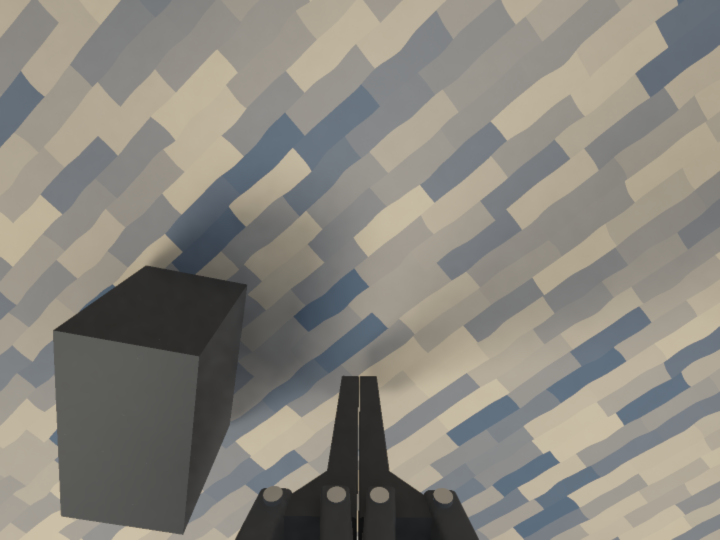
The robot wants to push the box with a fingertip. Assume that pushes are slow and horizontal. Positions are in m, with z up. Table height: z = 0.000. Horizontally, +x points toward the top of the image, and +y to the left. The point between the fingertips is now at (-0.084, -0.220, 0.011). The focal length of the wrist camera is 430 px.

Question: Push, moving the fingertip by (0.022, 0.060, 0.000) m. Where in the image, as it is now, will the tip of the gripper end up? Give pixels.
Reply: (187, 345)

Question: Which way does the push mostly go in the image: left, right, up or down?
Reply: left

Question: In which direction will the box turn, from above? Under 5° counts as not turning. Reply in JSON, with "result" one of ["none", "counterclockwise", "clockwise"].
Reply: {"result": "counterclockwise"}

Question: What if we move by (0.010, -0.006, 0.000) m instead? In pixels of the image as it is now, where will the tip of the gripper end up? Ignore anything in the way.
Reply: (376, 375)
